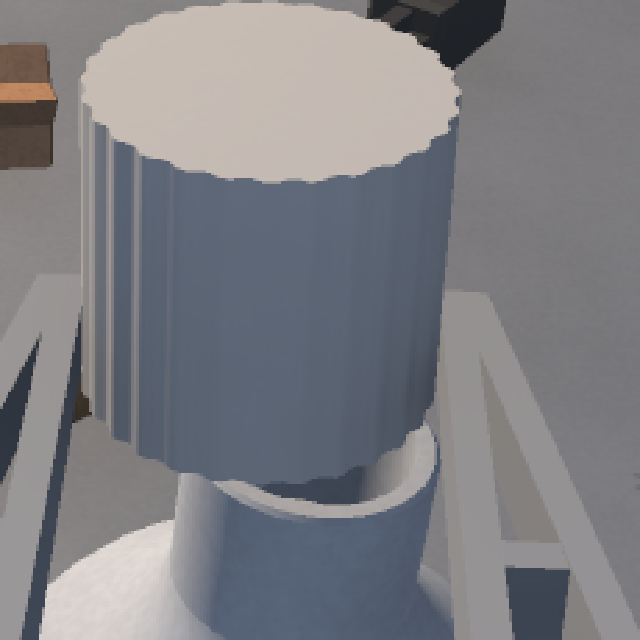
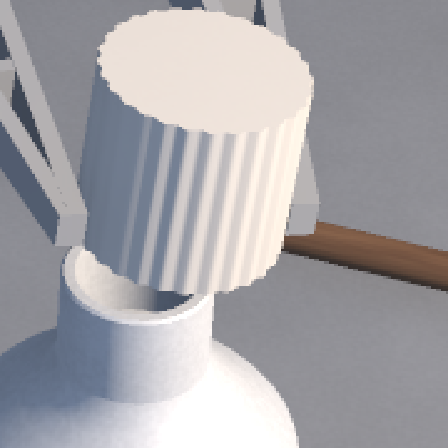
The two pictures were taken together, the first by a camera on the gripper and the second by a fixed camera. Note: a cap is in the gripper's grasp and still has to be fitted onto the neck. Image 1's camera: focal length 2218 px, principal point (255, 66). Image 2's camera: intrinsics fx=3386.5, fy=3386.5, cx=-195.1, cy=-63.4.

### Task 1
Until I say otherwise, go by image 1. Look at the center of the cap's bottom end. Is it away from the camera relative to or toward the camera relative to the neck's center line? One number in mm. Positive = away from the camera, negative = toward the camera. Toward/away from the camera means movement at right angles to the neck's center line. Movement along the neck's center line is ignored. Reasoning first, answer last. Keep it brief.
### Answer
Image 1: lower end at (258, 373), neck at (314, 436)
Image 2: lower end at (177, 228), neck at (137, 272)
Let g be the gap along the axis, d the offset away from image 1's camera, and s the offset to the right in image 1
s ≈ -4.1 mm
In image 1 it looks 3.2 mm out along the axis: 0.8 g + 0.61 d + 0.01 s = 3.2
In image 2 it looks 4.9 mm out along the axis: 0.78 g - 0.61 d - 0.14 s = 4.9
Solving: g = 4.8 mm, d = -1.0 mm
Answer: -1.0
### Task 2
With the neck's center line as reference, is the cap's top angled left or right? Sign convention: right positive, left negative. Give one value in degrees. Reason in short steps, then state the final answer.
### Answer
Lower end at (258, 373)
20 mm back along its center line: (270, 91)
If it were straight, that would be at (299, 94)
The difference has a component of 29.1 px left
At about 17.24 px/mm, that's 29.1 / 17.24 = 1.7 mm
Its top leans asin(1.7 / 20) = 5° that way, so its lower end points right
Answer: -5
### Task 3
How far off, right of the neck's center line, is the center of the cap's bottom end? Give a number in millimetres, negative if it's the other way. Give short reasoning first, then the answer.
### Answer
Lower end at (258, 373), neck at (314, 436)
Gap along the axis ≈ 4.9 mm
Pushed straight on, it lands at (249, 435)
Its miss has a component of 64.6 px left
Scale that way ≈ 15.78 px/mm
Offset = 64.6 / 15.78 = 4.1 mm
Answer: -4.1
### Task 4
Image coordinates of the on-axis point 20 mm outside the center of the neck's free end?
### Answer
(358, 168)
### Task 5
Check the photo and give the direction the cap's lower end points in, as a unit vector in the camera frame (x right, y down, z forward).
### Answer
[-0.03, 0.88, 0.47]
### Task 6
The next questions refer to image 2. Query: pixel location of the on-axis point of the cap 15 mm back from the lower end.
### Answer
(197, 112)
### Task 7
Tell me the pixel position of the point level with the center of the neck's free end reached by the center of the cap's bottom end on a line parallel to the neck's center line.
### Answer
(174, 264)
